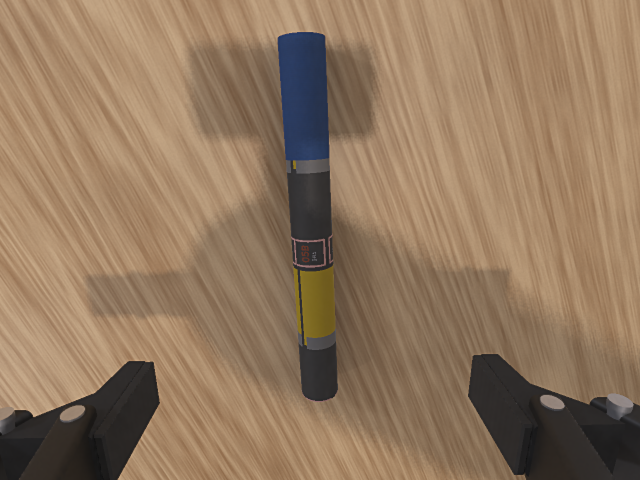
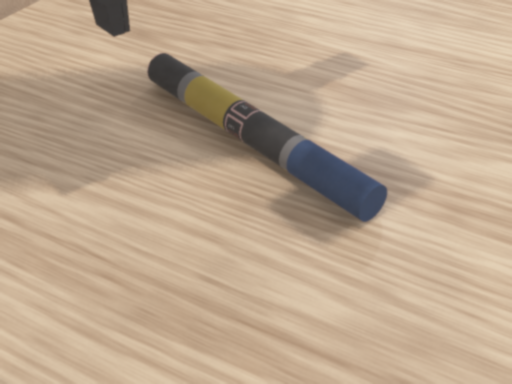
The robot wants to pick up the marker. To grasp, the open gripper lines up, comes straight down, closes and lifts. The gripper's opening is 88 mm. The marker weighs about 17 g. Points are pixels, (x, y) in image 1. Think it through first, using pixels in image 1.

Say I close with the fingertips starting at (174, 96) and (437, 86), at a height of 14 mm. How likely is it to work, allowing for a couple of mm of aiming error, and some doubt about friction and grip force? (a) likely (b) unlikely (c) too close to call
Way in: clear.
The fingers overlap it by 2 mm from their tips.
They meet a corner or a slope.
That's too steep for friction to hold.
Answer: b
